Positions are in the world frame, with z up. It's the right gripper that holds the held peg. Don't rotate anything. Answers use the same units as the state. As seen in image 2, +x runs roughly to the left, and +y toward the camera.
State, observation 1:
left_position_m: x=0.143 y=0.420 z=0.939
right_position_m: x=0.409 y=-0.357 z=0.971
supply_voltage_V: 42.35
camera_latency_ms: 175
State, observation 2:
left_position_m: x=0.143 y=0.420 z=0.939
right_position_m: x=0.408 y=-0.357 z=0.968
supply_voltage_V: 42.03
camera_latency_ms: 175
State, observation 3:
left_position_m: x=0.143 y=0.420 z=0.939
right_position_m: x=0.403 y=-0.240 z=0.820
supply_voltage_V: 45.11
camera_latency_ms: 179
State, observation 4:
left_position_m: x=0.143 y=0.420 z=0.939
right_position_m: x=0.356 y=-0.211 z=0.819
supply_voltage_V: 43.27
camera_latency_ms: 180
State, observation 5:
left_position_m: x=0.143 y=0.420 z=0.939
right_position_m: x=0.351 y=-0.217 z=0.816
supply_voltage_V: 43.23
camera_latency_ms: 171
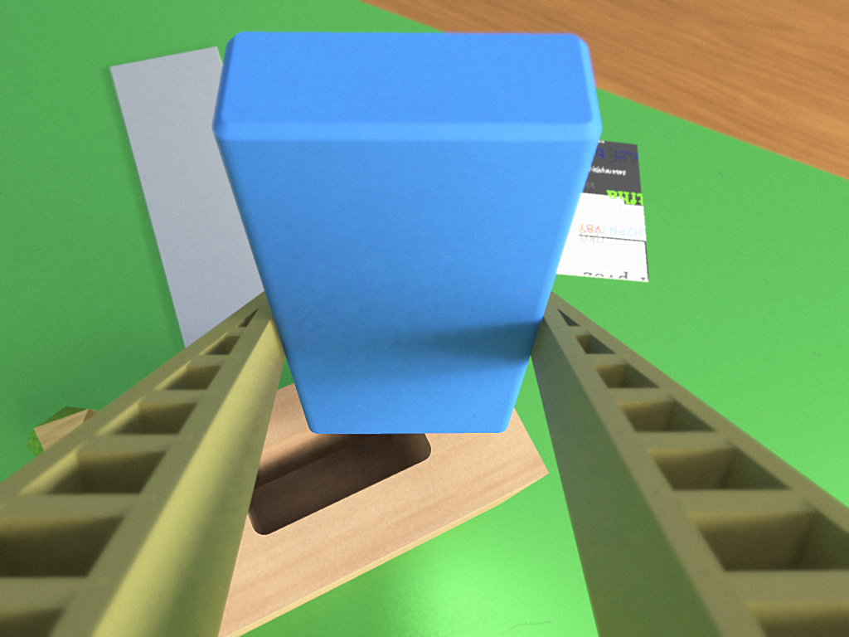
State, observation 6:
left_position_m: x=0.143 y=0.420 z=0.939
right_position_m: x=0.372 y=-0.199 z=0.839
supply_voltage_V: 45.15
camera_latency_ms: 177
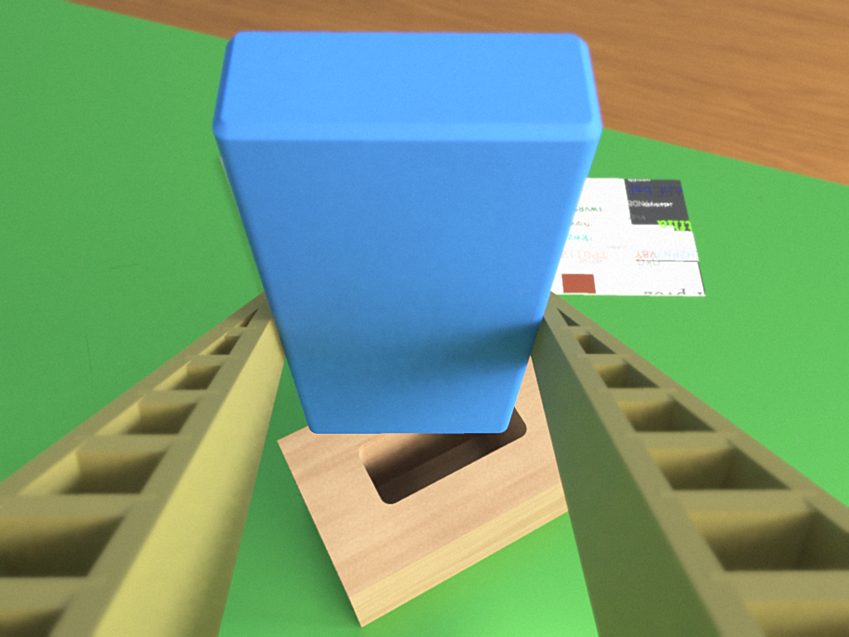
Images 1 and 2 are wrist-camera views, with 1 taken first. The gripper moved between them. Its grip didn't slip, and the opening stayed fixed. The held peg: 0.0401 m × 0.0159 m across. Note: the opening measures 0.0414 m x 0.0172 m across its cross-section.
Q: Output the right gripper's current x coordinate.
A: 0.372

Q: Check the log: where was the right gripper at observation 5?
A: x=0.351 y=-0.217 z=0.816

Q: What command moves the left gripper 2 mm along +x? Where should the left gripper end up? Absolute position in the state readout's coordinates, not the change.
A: x=0.145 y=0.420 z=0.939
